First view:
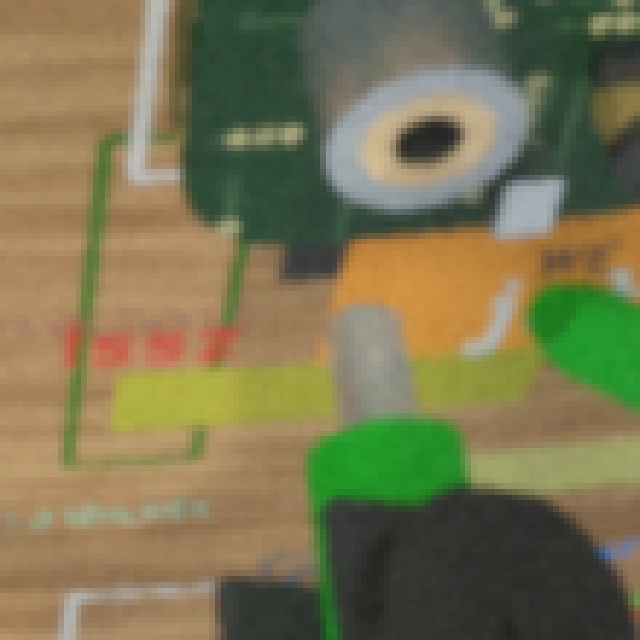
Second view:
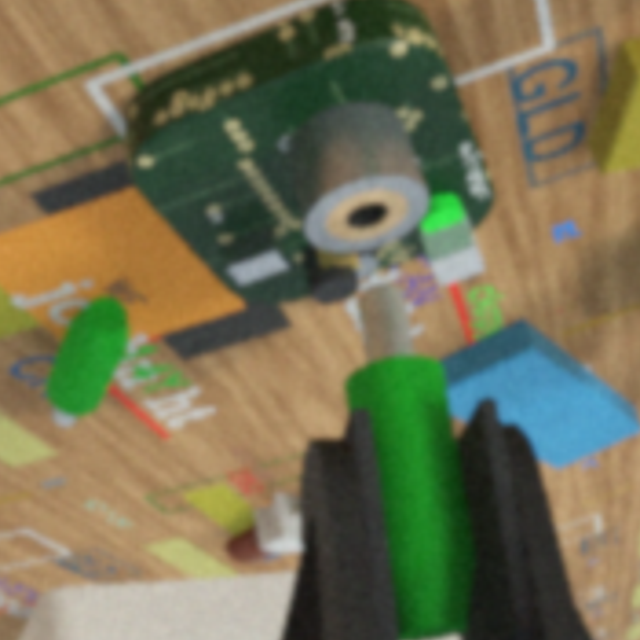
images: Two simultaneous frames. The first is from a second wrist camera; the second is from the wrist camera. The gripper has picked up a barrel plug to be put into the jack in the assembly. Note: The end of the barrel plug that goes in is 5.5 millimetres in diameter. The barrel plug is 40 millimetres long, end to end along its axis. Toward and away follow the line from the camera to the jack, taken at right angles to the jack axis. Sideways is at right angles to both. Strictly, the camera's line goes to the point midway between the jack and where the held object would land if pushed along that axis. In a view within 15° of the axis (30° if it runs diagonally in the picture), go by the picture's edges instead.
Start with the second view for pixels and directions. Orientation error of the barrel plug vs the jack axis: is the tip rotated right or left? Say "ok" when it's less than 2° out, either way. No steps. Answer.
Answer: right

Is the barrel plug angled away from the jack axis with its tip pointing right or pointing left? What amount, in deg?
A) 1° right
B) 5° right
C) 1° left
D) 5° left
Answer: B

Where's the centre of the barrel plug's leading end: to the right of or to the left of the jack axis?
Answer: left

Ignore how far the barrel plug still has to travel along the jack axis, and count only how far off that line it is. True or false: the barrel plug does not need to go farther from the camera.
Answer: False

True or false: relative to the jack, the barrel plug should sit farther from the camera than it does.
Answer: True

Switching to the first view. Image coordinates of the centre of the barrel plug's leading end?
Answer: (360, 315)

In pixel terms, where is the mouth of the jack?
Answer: (428, 141)

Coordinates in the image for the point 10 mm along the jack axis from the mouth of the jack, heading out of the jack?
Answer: (459, 242)

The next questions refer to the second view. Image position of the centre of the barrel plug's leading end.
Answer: (379, 291)

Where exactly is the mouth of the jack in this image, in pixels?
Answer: (367, 215)

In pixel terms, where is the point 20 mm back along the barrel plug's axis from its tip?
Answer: (405, 454)

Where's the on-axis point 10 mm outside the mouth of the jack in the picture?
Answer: (386, 281)

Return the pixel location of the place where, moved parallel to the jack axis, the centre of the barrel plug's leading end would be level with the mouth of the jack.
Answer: (348, 181)

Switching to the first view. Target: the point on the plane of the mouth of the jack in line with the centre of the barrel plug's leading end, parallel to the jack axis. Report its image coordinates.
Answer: (319, 150)
